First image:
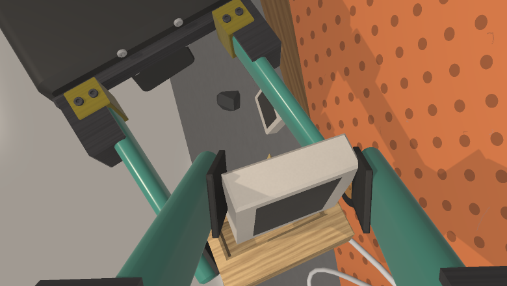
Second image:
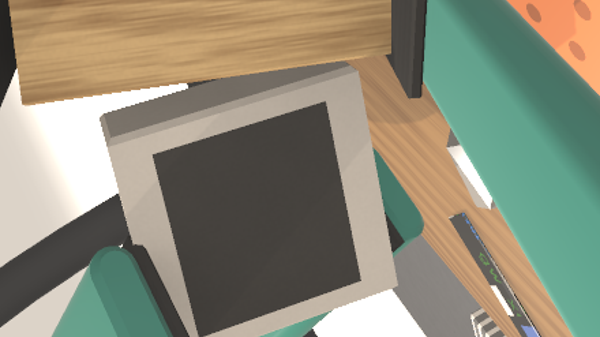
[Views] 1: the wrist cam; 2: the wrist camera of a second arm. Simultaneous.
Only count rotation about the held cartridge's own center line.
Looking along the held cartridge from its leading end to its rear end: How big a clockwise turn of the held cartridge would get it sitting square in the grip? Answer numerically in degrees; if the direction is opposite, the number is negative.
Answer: -22

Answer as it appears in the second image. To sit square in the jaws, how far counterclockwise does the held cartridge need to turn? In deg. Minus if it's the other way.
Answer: 22

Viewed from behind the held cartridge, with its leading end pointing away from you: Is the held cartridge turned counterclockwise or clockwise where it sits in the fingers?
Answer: counterclockwise

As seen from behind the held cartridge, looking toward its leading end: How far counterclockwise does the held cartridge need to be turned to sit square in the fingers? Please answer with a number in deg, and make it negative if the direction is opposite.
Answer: -22

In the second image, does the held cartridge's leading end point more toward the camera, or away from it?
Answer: toward
